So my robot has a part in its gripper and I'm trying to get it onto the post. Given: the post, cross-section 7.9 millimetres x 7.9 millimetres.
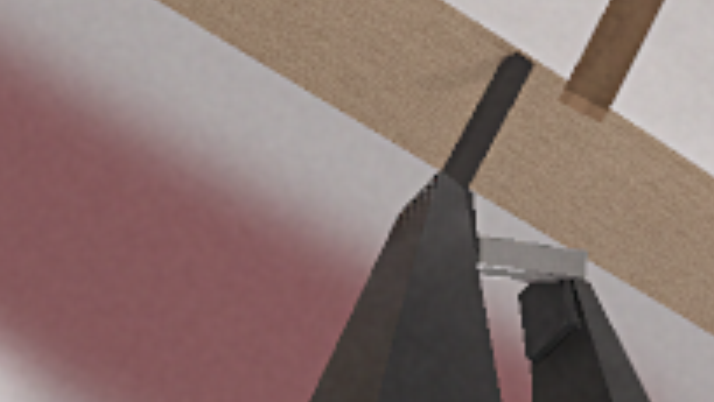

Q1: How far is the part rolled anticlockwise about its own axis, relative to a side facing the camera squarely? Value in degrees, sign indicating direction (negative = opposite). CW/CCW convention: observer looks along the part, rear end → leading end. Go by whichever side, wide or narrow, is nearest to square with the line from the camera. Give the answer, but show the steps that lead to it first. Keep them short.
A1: Across its leading end, its midline runs from (454, 239) to (560, 254)
Square to the camera, that would run from (449, 242) to (567, 252)
So it's rolled about 26° clockwise
Final answer: -26

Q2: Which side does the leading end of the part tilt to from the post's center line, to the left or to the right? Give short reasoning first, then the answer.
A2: Leading end at (508, 247)
10 mm back along its center line: (502, 312)
If it were straight, that would be at (478, 305)
The difference has a component of 25.5 px to the right
At about 6.57 px/mm, that's 25.5 / 6.57 = 3.9 mm
Its rear end leans asin(3.9 / 10) = 23° that way, so its leading end points to the left
Final answer: left

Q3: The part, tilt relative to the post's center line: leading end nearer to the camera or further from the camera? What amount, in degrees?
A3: nearer, 1°

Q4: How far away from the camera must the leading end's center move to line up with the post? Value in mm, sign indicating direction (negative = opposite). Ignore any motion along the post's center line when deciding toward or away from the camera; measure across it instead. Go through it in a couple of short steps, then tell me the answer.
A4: Leading end at (508, 247), post at (582, 106)
Gap along the axis ≈ 25.8 mm
Pushed straight on, it lands at (583, 104)
Its miss has a component of 2.0 px nearer to the camera
Scale that way ≈ 1.83 px/mm
Offset = 2.0 / 1.83 = 1.1 mm
Final answer: +1.1

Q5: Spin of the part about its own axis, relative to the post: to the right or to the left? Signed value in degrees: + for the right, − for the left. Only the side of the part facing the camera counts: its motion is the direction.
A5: +22

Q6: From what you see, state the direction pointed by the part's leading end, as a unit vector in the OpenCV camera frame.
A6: [0.09, -0.98, 0.19]
